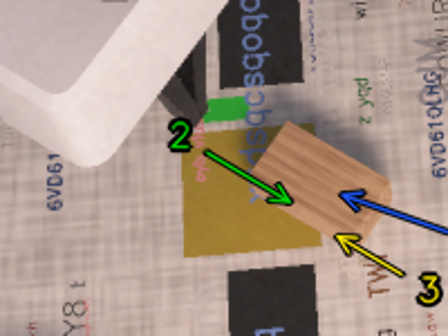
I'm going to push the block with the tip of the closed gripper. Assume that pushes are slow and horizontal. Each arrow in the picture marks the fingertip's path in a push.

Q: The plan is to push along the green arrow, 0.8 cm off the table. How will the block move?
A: It slides, and turns counterclockwise by about 10° (seen from above).
